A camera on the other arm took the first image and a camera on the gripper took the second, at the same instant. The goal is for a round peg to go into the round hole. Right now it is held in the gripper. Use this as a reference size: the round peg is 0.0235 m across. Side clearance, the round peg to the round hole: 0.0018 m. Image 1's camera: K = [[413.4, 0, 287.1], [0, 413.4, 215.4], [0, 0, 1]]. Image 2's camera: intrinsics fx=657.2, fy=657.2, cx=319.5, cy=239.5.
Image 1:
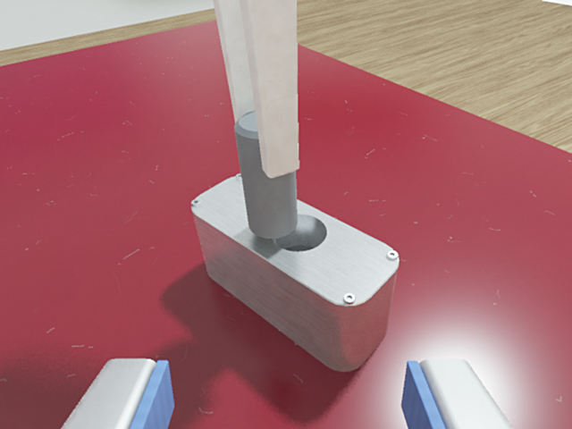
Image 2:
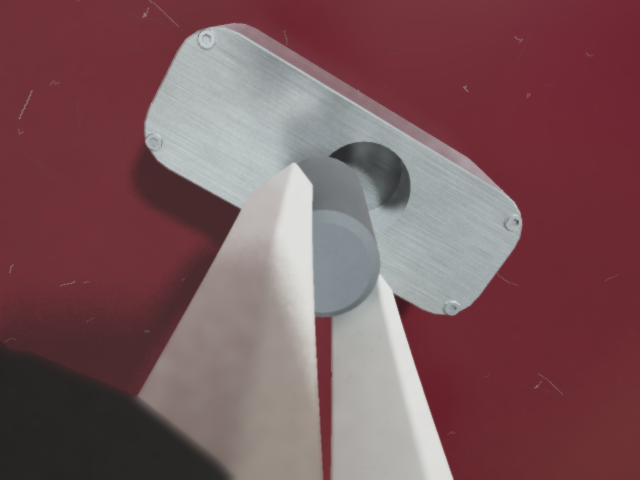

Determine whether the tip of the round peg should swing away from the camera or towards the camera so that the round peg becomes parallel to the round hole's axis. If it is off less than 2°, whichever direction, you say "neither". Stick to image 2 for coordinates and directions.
neither
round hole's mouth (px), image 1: (298, 232)
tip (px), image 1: (273, 224)
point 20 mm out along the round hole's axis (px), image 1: (297, 198)
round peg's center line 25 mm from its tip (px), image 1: (269, 181)
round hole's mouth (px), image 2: (363, 188)
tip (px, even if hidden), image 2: (320, 196)
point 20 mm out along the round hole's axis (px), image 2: (368, 209)
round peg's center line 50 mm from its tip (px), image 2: (322, 261)
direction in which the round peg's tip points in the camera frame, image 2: [-0.01, -0.33, 0.94]
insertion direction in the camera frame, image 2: [-0.01, -0.33, 0.94]
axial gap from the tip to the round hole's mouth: 3.8 mm
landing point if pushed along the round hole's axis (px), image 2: (320, 192)
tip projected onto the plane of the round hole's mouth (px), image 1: (273, 230)
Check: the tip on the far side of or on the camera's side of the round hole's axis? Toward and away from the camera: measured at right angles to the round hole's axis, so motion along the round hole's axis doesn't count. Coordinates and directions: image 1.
far side
